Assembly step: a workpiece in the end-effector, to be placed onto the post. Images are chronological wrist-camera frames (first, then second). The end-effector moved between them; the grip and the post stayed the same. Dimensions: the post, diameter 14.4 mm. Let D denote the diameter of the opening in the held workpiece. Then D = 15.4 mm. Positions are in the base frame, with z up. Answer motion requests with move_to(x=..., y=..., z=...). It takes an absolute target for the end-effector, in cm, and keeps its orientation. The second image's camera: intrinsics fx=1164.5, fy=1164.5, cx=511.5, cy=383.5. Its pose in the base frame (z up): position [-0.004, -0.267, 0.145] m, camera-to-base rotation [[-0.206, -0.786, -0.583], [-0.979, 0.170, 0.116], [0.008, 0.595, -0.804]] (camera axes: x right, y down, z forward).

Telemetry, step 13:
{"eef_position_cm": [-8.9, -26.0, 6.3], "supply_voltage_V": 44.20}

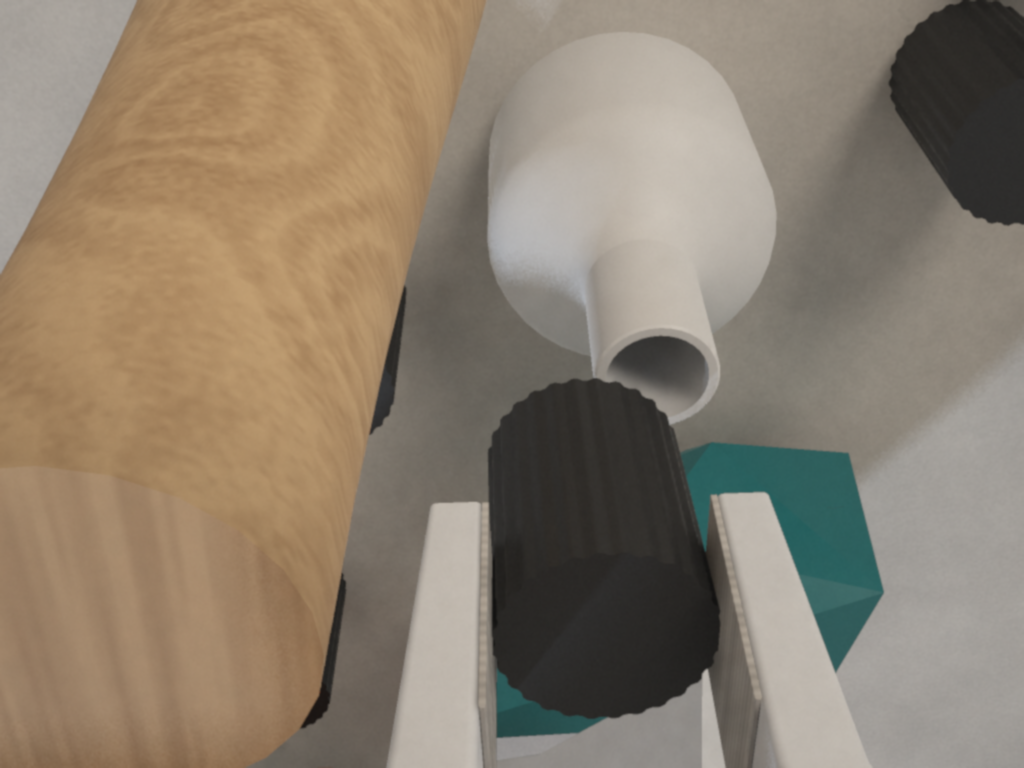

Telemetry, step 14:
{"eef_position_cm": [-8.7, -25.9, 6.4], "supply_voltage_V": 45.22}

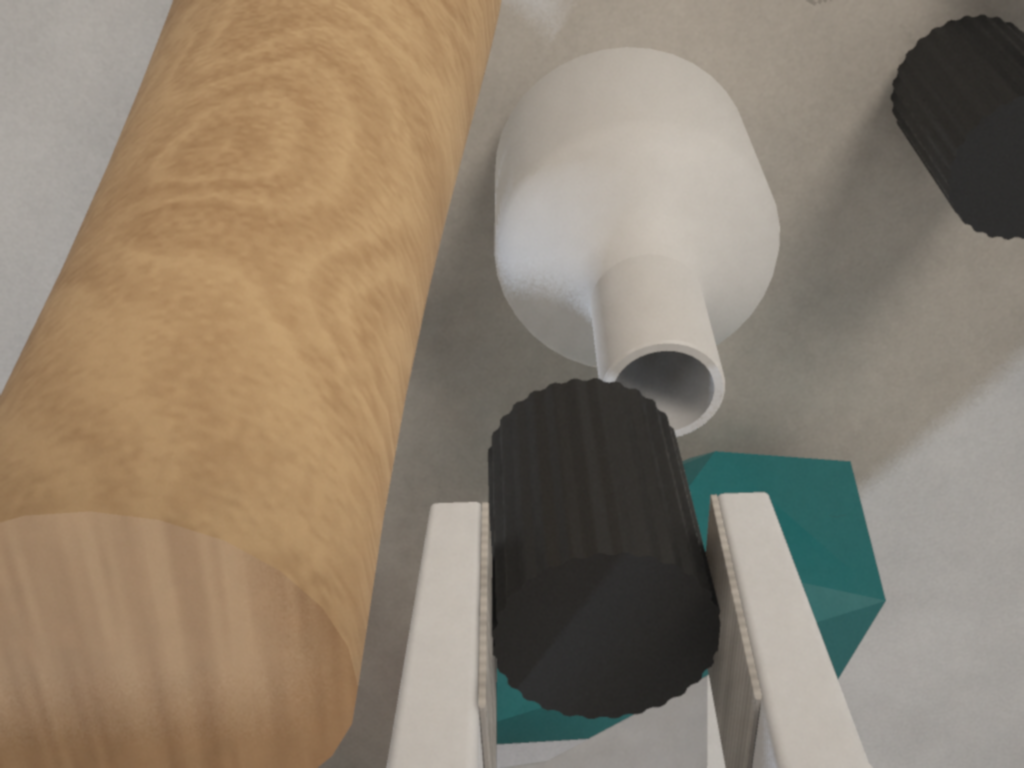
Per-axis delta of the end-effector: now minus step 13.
[0.2, 0.1, 0.1]

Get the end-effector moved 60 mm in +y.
move_to(x=-8.7, y=-19.9, z=6.4)

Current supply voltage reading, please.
45.22 V
